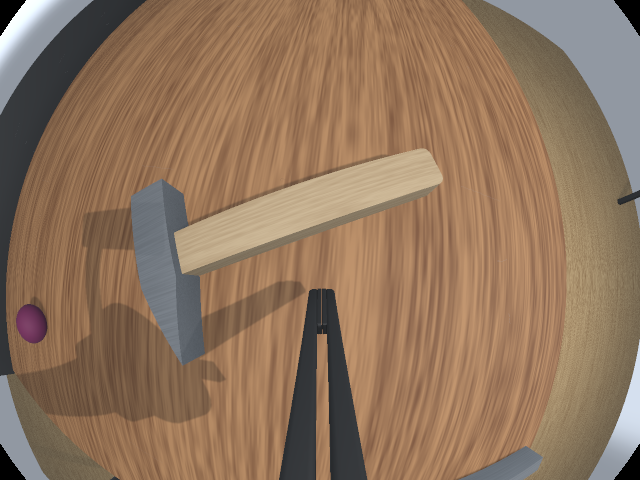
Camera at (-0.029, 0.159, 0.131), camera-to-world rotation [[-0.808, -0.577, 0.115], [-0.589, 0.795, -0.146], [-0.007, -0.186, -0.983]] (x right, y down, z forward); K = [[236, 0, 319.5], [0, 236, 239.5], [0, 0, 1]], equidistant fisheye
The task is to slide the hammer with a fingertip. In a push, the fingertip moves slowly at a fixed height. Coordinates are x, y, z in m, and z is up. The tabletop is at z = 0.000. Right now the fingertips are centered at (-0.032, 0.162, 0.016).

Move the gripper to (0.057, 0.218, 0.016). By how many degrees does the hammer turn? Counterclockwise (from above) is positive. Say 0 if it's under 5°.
-34

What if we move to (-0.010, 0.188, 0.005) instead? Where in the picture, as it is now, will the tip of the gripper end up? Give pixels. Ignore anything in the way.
(261, 306)

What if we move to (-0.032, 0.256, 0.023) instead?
(218, 424)

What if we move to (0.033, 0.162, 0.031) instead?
(212, 209)

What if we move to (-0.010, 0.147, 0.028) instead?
(302, 236)

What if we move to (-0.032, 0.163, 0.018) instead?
(320, 294)
